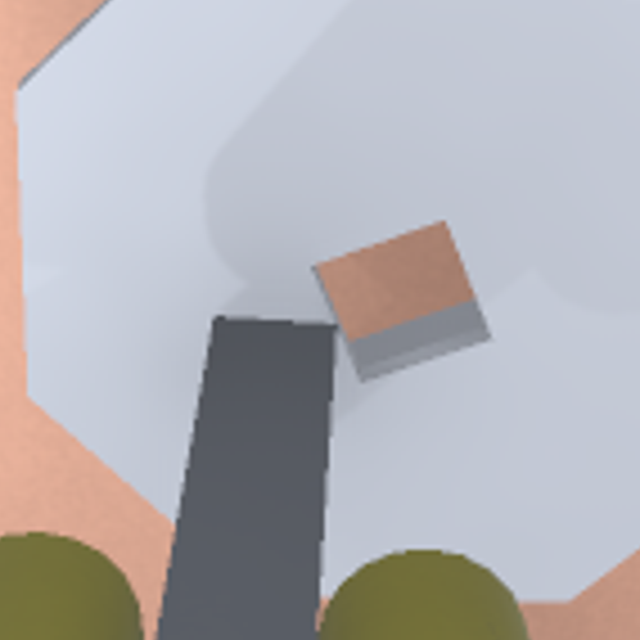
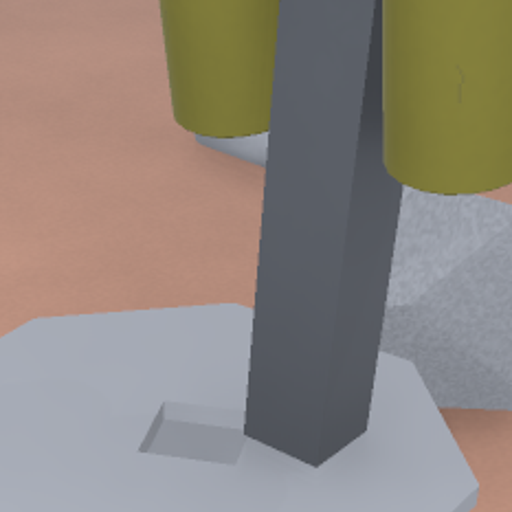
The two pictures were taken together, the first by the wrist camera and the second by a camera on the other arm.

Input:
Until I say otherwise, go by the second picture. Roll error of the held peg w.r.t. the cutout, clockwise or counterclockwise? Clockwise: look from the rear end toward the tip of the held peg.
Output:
clockwise
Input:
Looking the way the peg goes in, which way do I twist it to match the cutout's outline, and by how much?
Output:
Counterclockwise, 24°
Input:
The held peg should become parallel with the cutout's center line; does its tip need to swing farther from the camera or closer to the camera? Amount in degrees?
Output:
0 deg
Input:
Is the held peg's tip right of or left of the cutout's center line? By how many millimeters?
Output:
9 mm right
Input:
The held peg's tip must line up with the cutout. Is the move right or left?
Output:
left
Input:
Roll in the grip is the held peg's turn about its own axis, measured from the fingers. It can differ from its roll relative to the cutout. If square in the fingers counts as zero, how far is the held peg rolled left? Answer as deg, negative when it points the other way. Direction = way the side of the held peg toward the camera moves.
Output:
0
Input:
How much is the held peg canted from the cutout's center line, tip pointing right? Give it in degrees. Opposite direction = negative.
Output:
-2
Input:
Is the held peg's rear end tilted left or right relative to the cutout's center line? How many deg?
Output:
2 deg right
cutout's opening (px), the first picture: [402, 303]
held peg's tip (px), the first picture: [272, 373]
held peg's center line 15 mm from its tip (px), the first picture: [255, 516]
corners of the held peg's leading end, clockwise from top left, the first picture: [213, 315], [337, 324], [330, 430], [209, 422]
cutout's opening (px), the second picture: [198, 431]
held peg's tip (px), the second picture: [305, 432]
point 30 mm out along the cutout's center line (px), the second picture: [201, 67]
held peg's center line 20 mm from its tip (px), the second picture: [332, 201]
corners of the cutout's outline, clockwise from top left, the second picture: [163, 400], [257, 412], [235, 465], [137, 451]
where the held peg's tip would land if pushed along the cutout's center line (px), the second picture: [305, 436]
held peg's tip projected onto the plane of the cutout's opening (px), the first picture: [272, 370]
